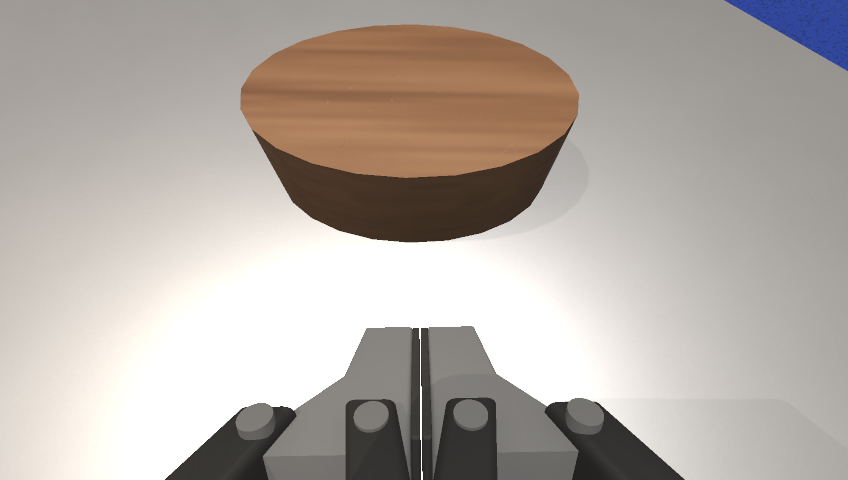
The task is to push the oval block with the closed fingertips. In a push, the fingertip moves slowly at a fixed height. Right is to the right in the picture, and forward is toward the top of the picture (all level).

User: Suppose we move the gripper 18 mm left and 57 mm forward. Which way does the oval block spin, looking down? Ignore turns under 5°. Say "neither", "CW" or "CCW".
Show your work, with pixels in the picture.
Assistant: The push goes from (420, 359) to (355, 139).
In the picture, it goes mostly up.
The center of mass is at (411, 135).
The push's line passes left of the center of mass.
Pushing up, left of the center of mass, turns it clockwise.
Answer: CW

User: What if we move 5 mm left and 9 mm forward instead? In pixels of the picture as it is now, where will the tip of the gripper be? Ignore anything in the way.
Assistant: (394, 314)

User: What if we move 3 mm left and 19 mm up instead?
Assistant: (398, 338)

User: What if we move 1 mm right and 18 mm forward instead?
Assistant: (424, 276)

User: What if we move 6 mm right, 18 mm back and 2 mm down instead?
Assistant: (452, 466)
